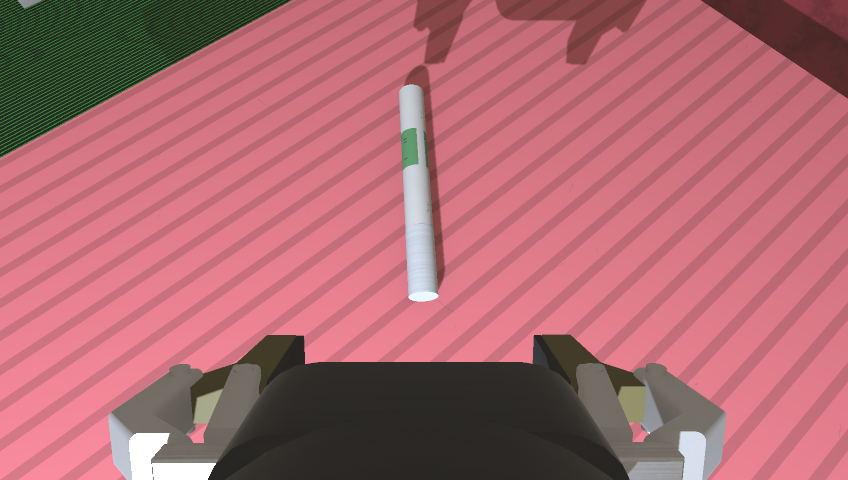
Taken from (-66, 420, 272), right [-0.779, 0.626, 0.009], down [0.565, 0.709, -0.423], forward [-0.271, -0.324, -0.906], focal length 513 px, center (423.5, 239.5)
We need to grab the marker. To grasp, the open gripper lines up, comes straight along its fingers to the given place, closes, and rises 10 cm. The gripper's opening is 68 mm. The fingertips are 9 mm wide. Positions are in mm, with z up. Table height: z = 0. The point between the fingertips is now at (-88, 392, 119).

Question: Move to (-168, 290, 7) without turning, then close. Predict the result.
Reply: It's held firmly, and lifts cleanly.
